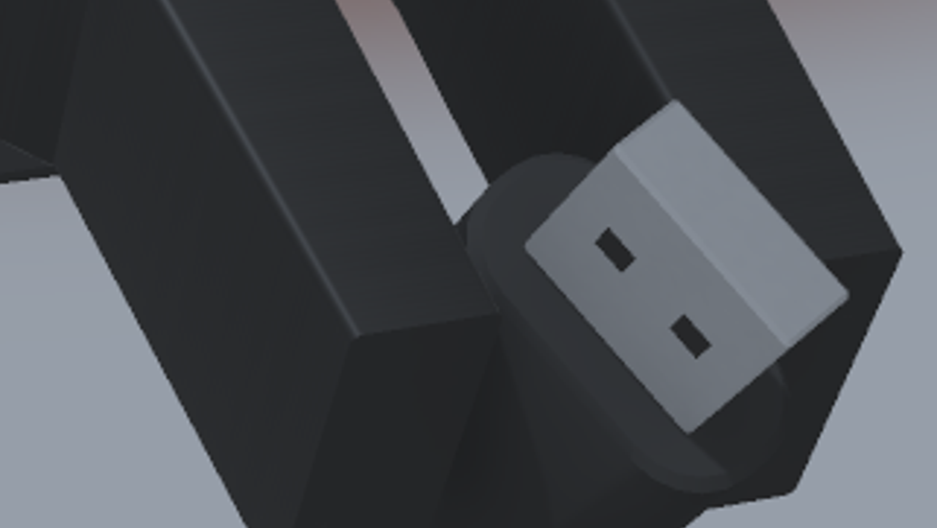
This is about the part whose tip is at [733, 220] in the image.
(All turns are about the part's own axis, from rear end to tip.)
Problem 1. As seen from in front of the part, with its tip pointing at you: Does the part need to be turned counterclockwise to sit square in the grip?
no
